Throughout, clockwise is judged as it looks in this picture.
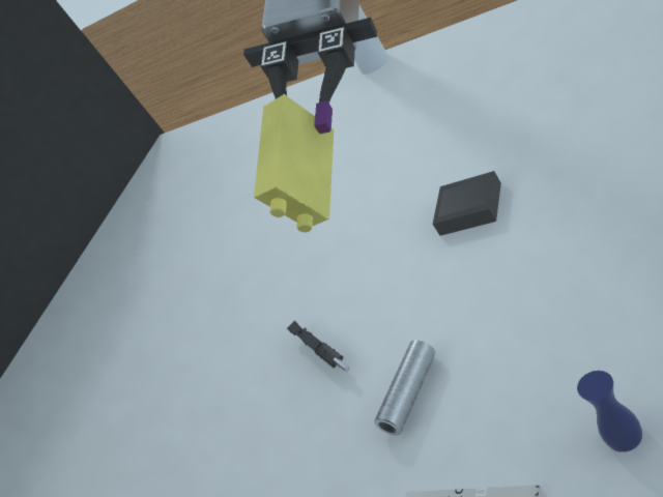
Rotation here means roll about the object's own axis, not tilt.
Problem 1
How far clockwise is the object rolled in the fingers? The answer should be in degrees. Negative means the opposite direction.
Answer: -20

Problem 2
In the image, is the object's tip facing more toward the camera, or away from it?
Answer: Toward

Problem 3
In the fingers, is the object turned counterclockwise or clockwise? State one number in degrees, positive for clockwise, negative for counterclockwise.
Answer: -20
